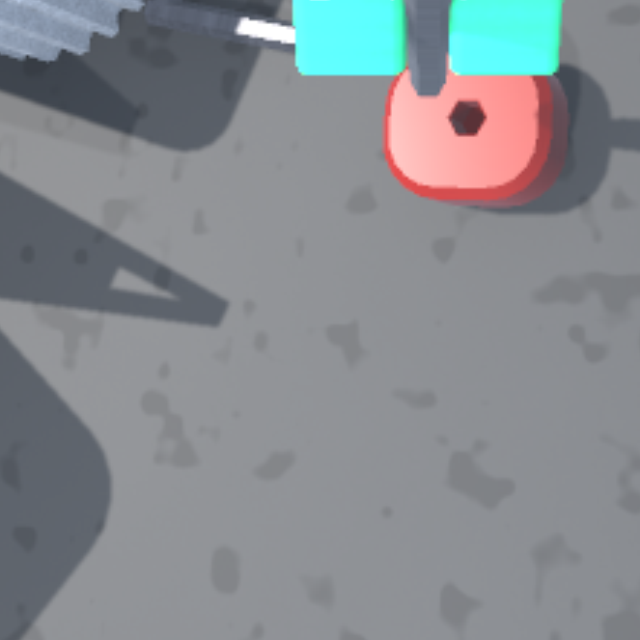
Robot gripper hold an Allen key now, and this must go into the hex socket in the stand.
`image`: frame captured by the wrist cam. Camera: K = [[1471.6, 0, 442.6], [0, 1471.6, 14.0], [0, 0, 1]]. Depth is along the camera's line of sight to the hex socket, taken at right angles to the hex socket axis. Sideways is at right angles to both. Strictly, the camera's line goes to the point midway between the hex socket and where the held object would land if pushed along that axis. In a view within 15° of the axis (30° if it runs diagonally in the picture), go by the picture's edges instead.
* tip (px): (428, 82)
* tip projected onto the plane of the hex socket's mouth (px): (466, 102)
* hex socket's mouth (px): (467, 117)
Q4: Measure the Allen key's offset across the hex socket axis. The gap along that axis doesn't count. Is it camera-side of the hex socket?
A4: No.
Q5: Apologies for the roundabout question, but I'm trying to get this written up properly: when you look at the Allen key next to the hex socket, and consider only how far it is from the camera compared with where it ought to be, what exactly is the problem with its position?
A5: It's too far from the camera
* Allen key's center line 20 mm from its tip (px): (428, 46)
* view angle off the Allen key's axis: 10°
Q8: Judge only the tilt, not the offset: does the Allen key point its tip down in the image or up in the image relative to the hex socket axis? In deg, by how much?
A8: 9° down
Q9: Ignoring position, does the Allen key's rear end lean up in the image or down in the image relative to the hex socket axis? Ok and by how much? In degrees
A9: 9° up
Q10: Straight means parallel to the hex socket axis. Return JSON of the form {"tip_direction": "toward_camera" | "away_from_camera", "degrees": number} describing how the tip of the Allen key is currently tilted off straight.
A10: {"tip_direction": "away_from_camera", "degrees": 19}
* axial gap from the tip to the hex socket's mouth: 13.3 mm
